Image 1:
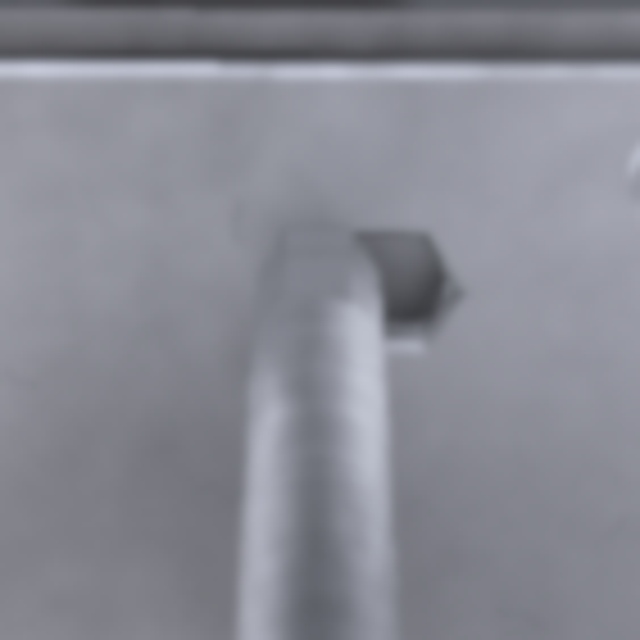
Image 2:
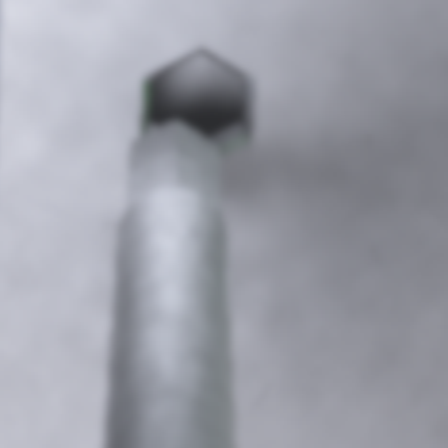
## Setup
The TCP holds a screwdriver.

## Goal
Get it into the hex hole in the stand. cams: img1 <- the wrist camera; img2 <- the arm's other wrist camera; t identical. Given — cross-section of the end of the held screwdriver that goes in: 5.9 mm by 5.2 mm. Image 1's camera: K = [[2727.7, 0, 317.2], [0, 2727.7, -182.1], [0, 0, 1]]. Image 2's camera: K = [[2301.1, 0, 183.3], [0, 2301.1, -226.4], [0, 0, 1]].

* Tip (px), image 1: (317, 272)
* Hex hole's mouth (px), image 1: (387, 292)
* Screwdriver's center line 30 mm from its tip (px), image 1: (317, 578)
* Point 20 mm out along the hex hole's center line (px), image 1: (389, 522)
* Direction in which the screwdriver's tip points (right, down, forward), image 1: [0.00, -0.23, 0.97]
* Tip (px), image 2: (172, 166)
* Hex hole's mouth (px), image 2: (198, 109)
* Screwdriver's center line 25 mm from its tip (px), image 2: (170, 373)
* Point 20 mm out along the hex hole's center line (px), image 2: (239, 267)
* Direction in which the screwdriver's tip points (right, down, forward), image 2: [0.00, -0.23, 0.97]
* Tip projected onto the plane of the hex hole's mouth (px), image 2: (172, 163)
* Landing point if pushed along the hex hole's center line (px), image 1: (317, 268)
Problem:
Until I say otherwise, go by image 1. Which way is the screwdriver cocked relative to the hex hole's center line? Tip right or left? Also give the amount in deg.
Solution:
Left, 1.1 deg
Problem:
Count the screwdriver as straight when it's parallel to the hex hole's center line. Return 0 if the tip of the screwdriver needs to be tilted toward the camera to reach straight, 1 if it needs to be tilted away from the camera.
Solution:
0
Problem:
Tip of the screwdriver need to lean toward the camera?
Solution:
Yes
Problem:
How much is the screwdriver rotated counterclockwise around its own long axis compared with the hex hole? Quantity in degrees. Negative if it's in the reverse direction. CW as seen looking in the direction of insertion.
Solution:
-0.2
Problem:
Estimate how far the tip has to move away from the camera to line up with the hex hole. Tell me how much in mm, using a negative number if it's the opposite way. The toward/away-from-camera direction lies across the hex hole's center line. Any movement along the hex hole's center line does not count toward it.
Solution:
+1
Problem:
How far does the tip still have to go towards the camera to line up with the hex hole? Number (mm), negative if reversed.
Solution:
-1
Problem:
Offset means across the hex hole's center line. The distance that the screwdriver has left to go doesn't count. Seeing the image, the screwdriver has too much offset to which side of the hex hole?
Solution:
The left
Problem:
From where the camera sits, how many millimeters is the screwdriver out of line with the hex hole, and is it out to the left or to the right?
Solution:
3 mm, to the left
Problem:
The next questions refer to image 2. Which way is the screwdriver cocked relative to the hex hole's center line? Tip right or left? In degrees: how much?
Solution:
Right, 5.0 deg
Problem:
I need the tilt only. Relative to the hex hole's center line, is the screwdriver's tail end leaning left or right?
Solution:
Left
